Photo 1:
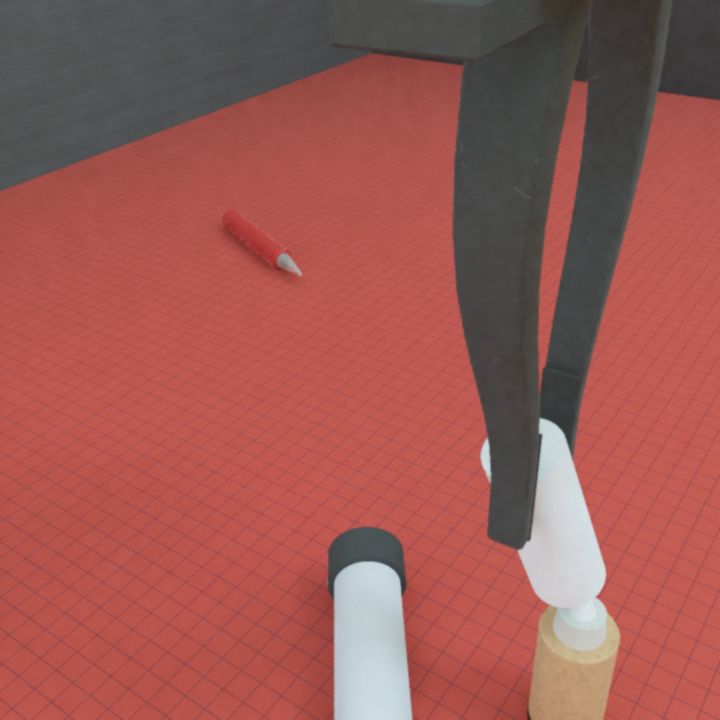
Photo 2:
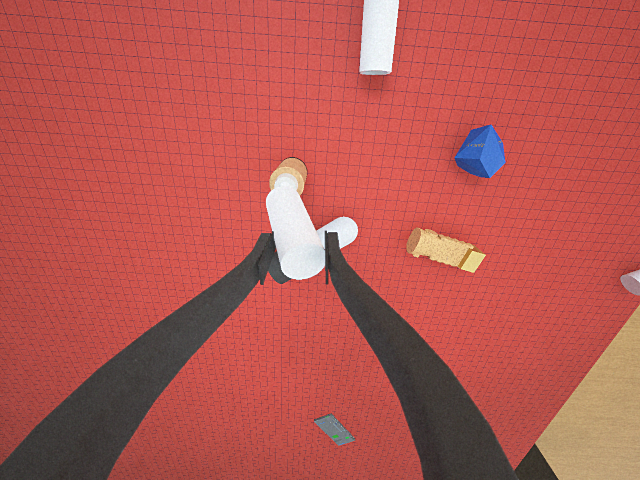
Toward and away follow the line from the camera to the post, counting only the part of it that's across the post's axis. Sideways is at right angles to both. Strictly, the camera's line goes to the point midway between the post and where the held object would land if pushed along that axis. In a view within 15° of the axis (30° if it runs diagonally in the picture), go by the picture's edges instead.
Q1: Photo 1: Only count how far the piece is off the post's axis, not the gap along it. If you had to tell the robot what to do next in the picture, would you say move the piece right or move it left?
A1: I'd say move it right.
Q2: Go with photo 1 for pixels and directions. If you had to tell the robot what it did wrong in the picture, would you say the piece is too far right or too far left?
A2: I'd say it's too far left.
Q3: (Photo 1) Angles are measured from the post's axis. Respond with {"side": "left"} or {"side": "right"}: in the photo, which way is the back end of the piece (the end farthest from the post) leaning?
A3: {"side": "left"}
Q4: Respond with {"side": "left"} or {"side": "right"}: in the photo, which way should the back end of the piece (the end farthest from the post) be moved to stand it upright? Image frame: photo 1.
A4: {"side": "right"}
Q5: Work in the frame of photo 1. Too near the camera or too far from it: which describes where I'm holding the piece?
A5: Too far from it.
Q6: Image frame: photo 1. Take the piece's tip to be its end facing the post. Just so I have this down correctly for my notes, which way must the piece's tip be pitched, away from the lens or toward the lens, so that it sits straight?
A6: Toward
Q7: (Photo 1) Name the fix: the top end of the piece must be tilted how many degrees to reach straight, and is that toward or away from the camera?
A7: 14 degrees away from the camera
